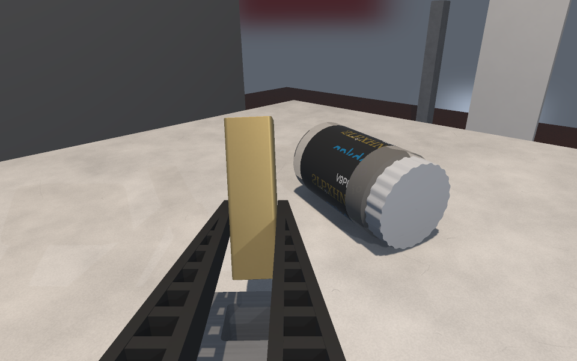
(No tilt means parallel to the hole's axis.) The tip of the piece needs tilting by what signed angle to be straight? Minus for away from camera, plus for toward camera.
-20°
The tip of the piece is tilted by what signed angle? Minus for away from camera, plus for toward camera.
+20°
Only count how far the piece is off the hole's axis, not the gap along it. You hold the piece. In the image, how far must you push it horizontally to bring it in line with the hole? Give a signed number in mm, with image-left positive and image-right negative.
+4 mm
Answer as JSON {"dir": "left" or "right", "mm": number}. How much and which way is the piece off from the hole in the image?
{"dir": "right", "mm": 4}
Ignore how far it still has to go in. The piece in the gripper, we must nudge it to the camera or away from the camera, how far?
To the camera, 11 mm.
